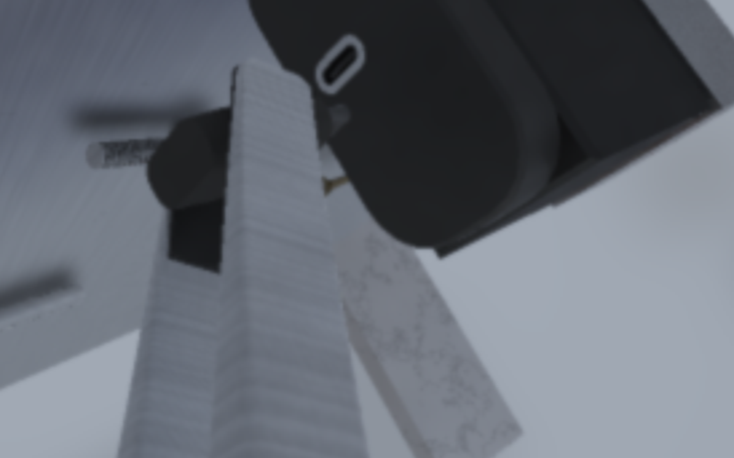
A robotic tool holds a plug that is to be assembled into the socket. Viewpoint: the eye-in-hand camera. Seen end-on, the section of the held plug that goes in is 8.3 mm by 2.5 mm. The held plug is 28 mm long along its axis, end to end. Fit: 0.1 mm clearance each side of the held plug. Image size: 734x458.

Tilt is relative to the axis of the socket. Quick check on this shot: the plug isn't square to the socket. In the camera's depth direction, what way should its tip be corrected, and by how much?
Toward the camera, 5.2°
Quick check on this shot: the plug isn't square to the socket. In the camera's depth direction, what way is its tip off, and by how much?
Away from the camera, 5.2°
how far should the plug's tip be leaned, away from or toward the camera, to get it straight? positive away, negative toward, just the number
-5.2°
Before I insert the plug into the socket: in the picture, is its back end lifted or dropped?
Lifted
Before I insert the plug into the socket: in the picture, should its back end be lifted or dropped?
Dropped
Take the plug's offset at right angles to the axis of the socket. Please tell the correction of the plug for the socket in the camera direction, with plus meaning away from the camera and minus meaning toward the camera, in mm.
+3.7 mm
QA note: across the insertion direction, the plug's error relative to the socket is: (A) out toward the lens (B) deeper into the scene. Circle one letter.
A
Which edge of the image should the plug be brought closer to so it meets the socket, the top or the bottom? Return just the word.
top
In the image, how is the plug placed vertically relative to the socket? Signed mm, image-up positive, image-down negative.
-7.9 mm
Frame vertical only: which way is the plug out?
Toward the bottom
